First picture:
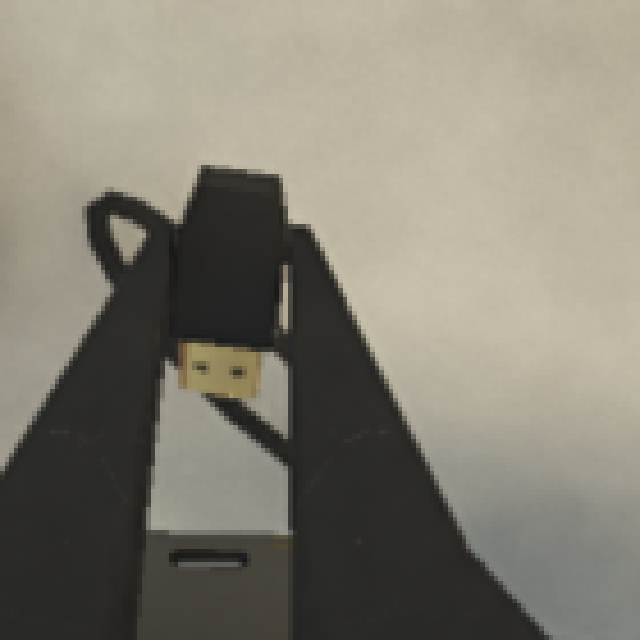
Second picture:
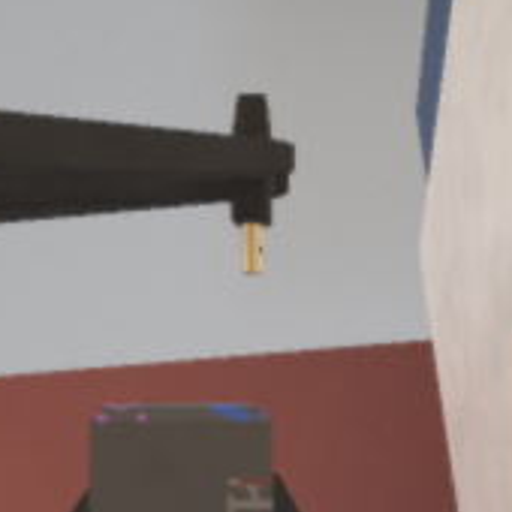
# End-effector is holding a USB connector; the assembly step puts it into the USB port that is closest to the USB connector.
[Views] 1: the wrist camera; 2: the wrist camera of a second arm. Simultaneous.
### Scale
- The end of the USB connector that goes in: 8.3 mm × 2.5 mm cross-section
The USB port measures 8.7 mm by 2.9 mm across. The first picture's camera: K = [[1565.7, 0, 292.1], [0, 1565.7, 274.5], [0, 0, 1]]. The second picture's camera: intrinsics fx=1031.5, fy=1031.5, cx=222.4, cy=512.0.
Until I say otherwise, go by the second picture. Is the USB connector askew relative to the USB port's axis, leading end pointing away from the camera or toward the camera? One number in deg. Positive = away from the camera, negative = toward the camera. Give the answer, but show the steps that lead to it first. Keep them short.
If it were straight, the USB connector would be seen about 97° from end-on
It's seen about 93° from end-on
Its tail end leans 97 - 93 = 4° toward the camera, so its leading end points away from the camera
Final answer: +4
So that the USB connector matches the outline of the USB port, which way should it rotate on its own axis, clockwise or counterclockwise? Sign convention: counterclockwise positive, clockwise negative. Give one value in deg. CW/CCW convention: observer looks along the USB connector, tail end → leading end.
+5
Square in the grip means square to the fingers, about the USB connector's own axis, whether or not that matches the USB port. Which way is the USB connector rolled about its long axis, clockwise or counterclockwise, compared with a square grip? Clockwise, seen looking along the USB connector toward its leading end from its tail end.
Clockwise
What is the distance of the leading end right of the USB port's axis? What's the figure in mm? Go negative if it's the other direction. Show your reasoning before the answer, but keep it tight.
Leading end at (252, 274), USB port at (224, 404)
Gap along the axis ≈ 19.2 mm
Pushed straight in, it lands at (251, 404)
Its miss has a component of 27.7 px right
Scale that way ≈ 6.67 px/mm
Offset = 27.7 / 6.67 = 4.2 mm
Final answer: +4.2
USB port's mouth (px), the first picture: (209, 558)
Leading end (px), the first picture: (218, 389)
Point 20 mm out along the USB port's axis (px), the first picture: (210, 406)
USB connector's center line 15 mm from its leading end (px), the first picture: (230, 264)
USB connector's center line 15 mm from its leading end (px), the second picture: (252, 167)
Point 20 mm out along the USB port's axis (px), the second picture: (224, 268)
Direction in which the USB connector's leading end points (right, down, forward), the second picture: [0.00, 0.98, 0.18]
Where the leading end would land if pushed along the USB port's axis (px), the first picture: (216, 532)
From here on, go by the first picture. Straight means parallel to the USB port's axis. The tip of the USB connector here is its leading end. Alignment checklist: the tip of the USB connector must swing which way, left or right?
right
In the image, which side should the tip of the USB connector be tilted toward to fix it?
Right
